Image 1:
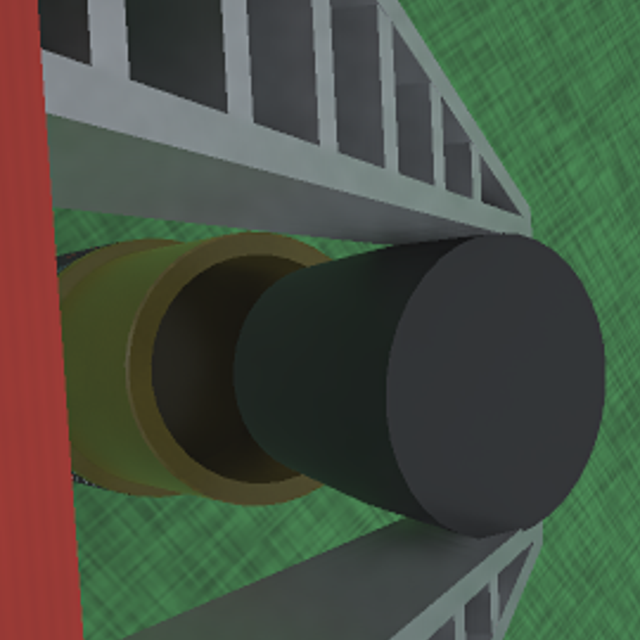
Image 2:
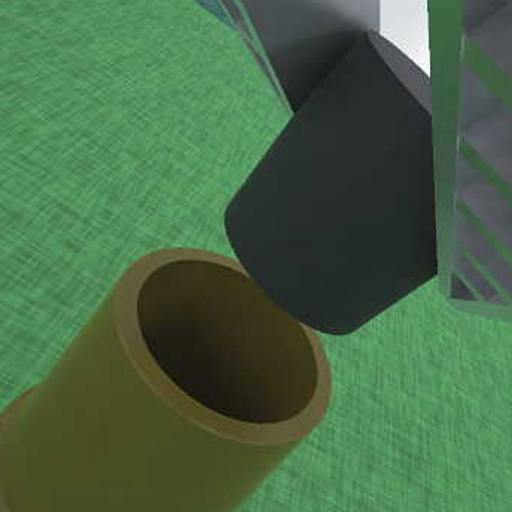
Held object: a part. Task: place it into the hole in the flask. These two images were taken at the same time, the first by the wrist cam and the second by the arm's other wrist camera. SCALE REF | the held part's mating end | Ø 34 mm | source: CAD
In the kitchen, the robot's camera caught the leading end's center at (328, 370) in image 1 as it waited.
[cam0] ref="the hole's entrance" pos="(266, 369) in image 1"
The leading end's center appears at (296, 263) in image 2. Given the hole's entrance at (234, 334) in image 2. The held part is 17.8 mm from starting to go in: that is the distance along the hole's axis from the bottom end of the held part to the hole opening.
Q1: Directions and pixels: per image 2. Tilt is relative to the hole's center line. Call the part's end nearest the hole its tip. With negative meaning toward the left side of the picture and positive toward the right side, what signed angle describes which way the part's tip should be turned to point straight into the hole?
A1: +5°
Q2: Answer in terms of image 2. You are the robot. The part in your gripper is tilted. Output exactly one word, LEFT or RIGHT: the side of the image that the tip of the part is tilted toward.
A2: LEFT
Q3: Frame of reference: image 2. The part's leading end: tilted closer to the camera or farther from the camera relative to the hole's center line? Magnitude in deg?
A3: 4° closer
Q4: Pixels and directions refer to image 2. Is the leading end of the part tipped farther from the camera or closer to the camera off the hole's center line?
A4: Closer
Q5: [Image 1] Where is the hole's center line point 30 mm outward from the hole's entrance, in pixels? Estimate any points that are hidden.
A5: (372, 370)
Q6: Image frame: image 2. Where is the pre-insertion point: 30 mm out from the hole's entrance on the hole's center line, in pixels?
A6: (340, 210)
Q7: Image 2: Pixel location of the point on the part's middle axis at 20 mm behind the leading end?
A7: (381, 180)
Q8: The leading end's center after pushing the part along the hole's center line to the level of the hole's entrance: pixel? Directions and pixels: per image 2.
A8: (235, 334)
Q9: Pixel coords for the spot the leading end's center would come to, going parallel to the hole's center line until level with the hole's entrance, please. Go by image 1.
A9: (268, 369)
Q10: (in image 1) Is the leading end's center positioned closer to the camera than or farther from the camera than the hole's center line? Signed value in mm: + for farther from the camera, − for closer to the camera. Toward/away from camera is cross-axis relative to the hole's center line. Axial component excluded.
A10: 0.3
